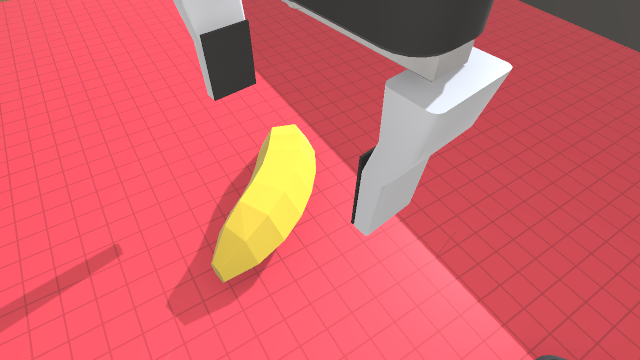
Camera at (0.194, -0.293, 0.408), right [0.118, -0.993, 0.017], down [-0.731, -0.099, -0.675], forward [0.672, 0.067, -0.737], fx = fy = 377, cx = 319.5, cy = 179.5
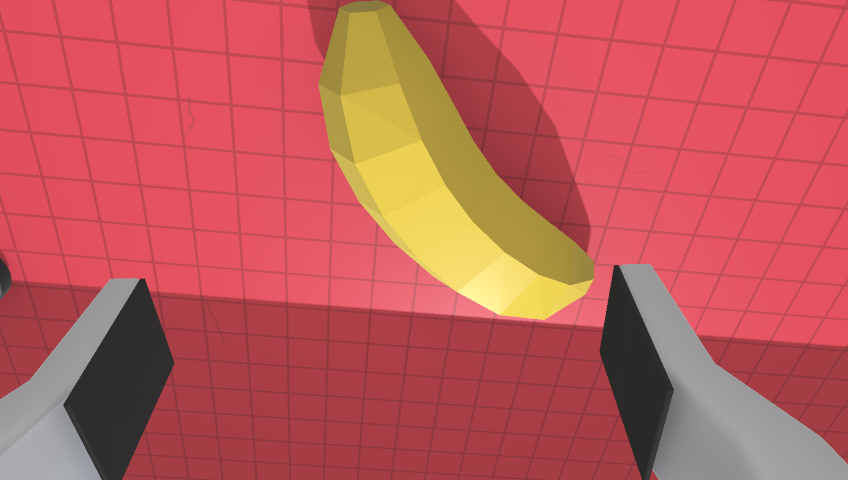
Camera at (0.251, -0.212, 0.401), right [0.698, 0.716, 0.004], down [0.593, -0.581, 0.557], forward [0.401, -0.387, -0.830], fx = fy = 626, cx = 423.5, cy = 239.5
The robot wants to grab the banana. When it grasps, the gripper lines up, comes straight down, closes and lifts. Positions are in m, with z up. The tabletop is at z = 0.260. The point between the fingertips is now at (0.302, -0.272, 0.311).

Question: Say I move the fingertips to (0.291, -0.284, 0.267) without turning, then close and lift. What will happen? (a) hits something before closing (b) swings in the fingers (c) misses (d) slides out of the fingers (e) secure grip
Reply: a

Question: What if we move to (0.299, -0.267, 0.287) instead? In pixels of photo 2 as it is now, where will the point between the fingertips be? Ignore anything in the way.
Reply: (390, 225)

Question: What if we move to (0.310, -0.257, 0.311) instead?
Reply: (468, 297)

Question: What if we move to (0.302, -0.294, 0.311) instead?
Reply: (307, 374)

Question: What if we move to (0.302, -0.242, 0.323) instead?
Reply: (510, 268)

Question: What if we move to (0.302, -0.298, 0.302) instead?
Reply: (299, 356)

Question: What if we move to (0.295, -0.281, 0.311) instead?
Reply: (322, 323)

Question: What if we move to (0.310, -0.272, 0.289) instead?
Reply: (414, 271)

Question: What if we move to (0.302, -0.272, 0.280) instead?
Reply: (389, 227)
